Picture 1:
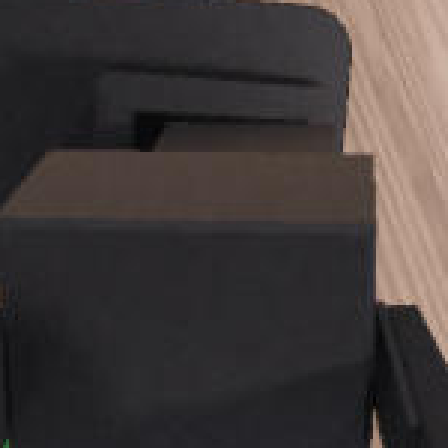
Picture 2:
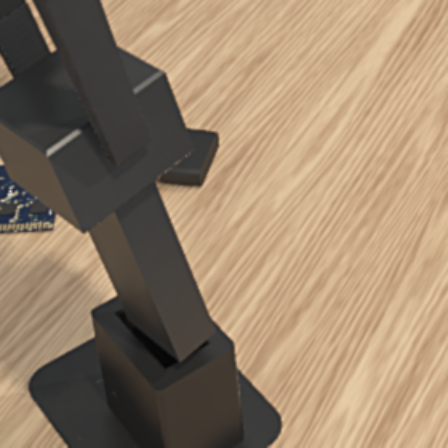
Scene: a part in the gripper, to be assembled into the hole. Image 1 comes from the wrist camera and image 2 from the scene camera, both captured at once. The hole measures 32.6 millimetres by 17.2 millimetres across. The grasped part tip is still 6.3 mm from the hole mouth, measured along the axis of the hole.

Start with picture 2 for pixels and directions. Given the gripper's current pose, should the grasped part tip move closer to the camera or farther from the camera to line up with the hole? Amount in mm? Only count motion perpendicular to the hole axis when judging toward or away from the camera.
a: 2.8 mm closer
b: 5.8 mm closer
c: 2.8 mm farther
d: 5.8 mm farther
d

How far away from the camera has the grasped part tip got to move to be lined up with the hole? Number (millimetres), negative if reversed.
5.8

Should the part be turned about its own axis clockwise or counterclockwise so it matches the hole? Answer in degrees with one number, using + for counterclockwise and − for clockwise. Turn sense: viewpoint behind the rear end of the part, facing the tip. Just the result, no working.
-5.0

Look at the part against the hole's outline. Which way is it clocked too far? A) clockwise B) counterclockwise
B

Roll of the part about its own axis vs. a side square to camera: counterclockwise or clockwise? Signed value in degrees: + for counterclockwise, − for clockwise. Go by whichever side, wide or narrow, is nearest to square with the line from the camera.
20.1

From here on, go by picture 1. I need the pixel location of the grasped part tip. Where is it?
(251, 165)

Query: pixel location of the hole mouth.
(214, 163)

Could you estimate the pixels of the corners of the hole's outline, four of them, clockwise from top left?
(135, 113), (300, 126), (293, 213), (128, 200)

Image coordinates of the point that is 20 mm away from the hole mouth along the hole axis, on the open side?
(217, 174)

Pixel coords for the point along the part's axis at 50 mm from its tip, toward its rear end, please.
(228, 246)

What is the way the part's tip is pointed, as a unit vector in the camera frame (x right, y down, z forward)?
[0.09, -0.29, 0.95]

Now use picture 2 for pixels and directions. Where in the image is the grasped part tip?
(171, 325)

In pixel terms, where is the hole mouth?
(161, 327)

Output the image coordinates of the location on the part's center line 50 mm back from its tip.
(127, 224)

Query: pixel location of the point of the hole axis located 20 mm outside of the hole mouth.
(155, 287)

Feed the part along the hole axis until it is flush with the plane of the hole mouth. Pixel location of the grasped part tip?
(173, 338)

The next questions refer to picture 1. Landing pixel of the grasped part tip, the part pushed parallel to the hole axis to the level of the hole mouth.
(249, 162)
